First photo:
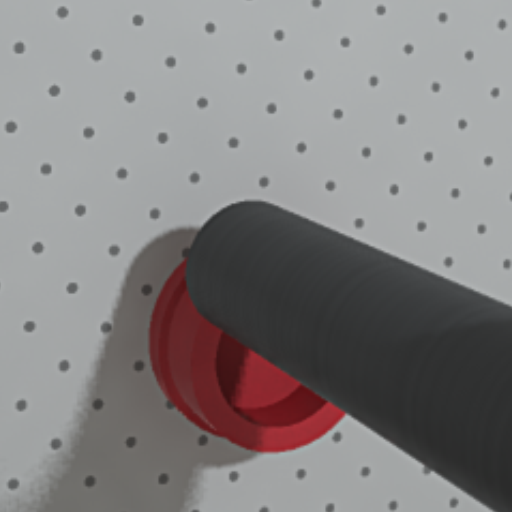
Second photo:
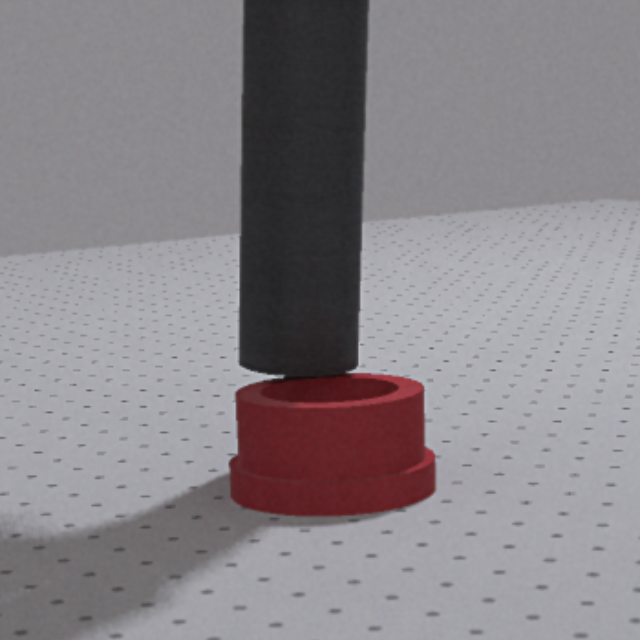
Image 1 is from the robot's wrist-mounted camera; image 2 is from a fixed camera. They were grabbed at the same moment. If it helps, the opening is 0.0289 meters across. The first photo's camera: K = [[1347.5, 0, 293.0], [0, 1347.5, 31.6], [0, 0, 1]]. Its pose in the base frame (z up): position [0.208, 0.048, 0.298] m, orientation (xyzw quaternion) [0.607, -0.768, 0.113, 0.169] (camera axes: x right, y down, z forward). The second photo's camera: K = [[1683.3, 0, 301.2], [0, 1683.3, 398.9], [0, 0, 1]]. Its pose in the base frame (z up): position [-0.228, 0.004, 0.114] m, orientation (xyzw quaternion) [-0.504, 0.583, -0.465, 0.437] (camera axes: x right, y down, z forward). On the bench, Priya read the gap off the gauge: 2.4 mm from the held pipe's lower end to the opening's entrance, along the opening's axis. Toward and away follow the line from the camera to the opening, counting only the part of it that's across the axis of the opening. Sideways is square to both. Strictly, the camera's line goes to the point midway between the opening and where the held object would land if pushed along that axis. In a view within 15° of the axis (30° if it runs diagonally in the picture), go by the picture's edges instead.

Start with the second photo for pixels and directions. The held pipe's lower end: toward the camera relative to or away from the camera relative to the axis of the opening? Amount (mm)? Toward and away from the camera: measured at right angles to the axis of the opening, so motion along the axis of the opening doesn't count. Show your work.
The second photo: leading end at [298, 363], opening at [329, 389]
The first photo: leading end at [247, 265], opening at [283, 356]
Let g be the gap along the axis, d the offset away from the second photo's camera, and s the offset to the right in the second photo
s ≈ -6.4 mm
In the second photo it looks 6.0 mm out along the axis: 0.98 g + 0.18 d = 6.0
In the first photo it looks -10.8 mm across the axis (down is positive): -0.74 d - 0.67 s = -10.8
Solving: g = 2.4 mm, d = 20.4 mm
Final answer: Away, 20.4 mm
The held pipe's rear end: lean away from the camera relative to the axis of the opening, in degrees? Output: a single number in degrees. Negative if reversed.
-3
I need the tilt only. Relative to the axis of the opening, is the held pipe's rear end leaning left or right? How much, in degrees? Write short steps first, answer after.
Leading end at [298, 363]
50 mm back along its center line: [303, 132]
If it were straight, that would be at [288, 131]
The difference has a component of 14.6 px right
At about 4.71 px/mm, that's 14.6 / 4.71 = 3.1 mm
Its rear end leans asin(3.1 / 50) = 4° that way, so its leading end points left
Final answer: Right, 4°
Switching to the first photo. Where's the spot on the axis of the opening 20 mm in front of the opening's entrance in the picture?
[324, 382]
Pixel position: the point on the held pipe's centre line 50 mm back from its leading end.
[377, 336]
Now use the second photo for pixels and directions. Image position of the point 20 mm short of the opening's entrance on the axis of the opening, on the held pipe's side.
[325, 293]
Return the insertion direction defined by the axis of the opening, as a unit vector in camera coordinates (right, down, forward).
[0.04, 0.98, 0.19]
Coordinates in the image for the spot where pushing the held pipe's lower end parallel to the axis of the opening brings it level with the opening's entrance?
[298, 373]
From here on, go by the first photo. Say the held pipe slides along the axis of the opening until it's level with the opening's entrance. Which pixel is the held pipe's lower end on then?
[242, 263]
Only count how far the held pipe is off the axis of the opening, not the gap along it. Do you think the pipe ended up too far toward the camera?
Yes
